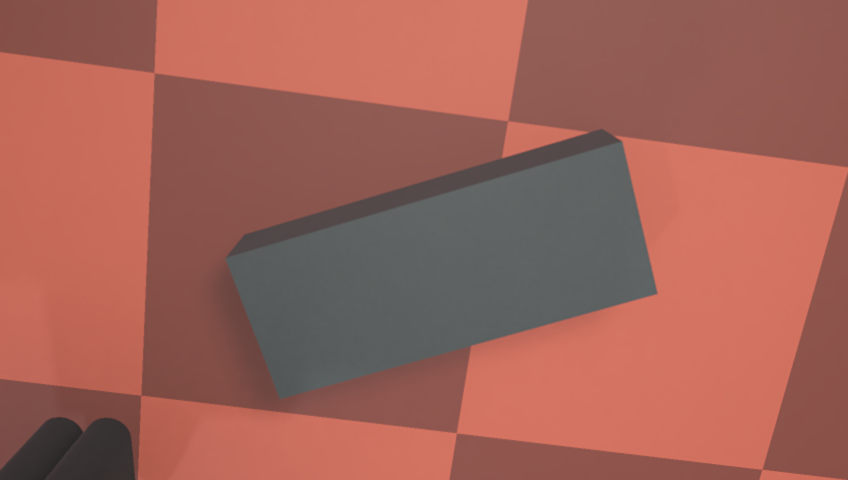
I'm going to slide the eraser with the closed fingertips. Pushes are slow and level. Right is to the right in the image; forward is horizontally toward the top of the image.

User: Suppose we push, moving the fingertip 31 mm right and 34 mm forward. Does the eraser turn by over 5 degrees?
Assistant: Yes
